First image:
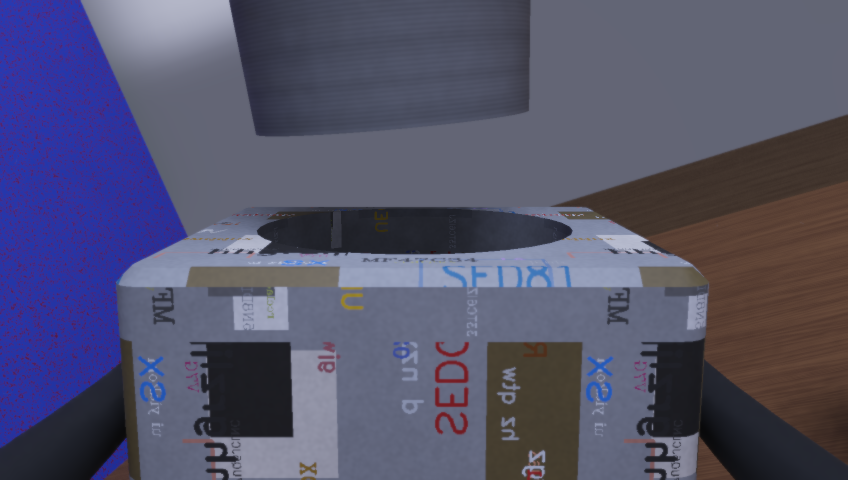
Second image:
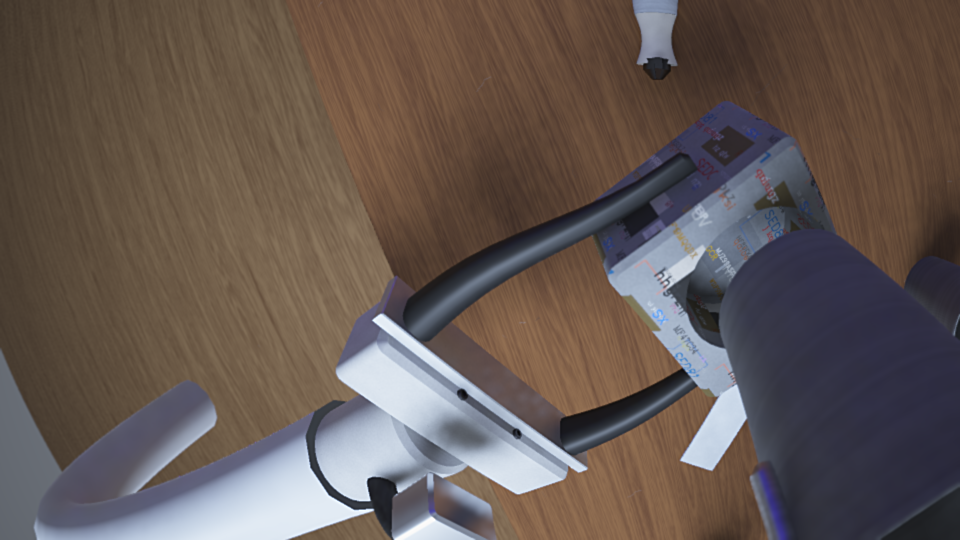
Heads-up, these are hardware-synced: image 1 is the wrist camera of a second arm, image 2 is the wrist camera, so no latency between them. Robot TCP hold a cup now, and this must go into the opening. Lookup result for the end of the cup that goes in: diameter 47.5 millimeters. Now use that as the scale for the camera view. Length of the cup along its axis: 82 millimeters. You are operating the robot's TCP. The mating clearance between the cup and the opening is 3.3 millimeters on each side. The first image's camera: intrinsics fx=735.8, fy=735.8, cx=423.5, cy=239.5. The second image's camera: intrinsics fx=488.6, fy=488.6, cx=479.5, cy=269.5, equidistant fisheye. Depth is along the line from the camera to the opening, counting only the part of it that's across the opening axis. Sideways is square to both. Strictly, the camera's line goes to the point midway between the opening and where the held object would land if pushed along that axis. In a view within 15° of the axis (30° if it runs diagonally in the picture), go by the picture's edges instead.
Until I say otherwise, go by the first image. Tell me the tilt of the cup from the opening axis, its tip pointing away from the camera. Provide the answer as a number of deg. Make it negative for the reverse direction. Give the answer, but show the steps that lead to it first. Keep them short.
Tip at (393, 120)
10 mm back along its center line: (387, 62)
If it were straight, that would be at (392, 62)
The difference has a component of 0.2 px toward the camera
At about 0.46 px/mm, that's 0.2 / 0.46 = 0.4 mm
Its rear end leans asin(0.4 / 10) = 2° that way, so its tip points away from the camera
Answer: 2
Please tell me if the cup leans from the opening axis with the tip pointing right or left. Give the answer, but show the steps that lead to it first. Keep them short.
Tip at (393, 120)
10 mm back along its center line: (387, 62)
If it were straight, that would be at (392, 62)
The difference has a component of 5.0 px left
At about 5.79 px/mm, that's 5.0 / 5.79 = 0.9 mm
Its rear end leans asin(0.9 / 10) = 5° that way, so its tip points right
Answer: right
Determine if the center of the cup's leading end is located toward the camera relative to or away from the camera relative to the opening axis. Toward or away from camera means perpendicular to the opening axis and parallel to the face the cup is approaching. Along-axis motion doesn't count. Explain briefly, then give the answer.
The first image: tip at (393, 120), opening at (415, 226)
The second image: tip at (794, 304), opening at (762, 284)
Let g be the gap along the axis, d the offset away from the first image's camera, and s the offset to the right in the first image
s ≈ -3.8 mm
In the first image it looks 18.6 mm out along the axis: 0.99 g + 0.14 d = 18.6
In the second image it looks 3.8 mm across the axis (right is positive): 1.0 d - 0.08 s = 3.8
Solving: g = 18.3 mm, d = 3.5 mm
Answer: away
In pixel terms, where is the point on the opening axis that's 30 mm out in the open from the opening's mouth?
(414, 50)
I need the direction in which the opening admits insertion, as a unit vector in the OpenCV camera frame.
[0.00, 0.99, 0.16]
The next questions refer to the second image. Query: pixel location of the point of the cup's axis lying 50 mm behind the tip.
(874, 434)
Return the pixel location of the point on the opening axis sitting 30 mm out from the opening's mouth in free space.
(807, 344)
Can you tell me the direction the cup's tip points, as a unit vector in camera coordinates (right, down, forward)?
[0.11, -0.50, 0.86]
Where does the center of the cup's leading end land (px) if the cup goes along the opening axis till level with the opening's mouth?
(766, 270)
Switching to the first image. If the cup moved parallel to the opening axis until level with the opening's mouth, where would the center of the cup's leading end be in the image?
(393, 223)
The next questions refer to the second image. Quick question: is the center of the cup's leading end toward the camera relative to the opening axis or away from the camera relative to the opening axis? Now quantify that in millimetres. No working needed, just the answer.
toward, 3.4 mm
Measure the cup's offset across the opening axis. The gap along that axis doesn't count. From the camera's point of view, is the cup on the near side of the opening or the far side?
The near side.
